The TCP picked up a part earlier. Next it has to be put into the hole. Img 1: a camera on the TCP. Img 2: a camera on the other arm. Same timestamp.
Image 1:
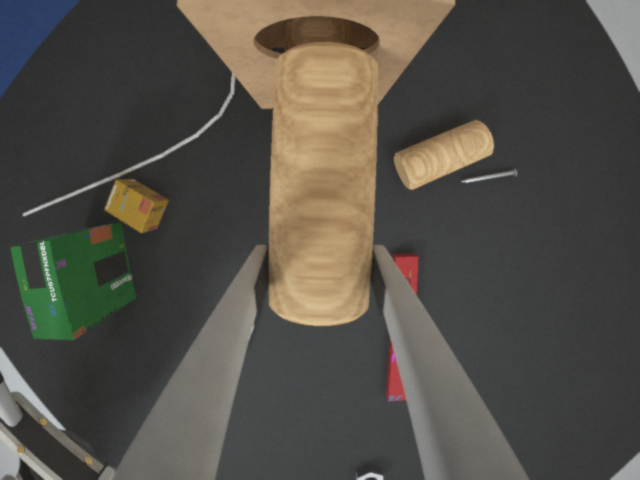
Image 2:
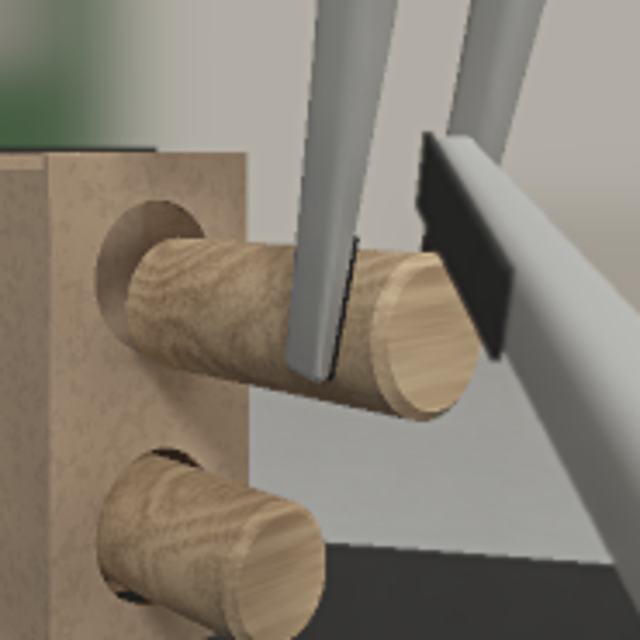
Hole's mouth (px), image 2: [155, 275]
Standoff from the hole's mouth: 2.6 mm
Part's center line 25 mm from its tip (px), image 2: [248, 312]

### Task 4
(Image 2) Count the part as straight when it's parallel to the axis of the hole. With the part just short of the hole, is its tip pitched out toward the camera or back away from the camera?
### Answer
Back away from the camera

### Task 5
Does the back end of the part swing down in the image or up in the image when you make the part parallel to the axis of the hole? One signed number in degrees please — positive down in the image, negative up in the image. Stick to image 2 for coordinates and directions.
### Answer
+0.9
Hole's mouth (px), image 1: [316, 43]
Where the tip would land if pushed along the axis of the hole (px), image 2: [166, 300]

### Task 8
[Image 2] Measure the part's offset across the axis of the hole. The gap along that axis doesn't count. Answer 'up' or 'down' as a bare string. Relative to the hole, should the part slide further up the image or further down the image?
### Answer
up
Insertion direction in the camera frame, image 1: [0.00, -0.99, -0.16]
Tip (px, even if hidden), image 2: [173, 301]
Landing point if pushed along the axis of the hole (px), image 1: [327, 51]
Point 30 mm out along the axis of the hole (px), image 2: [249, 288]
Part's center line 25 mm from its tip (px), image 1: [324, 143]
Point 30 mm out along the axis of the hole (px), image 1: [316, 150]
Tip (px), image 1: [327, 59]

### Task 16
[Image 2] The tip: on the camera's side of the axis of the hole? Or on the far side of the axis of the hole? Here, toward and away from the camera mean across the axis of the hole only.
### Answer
Far side
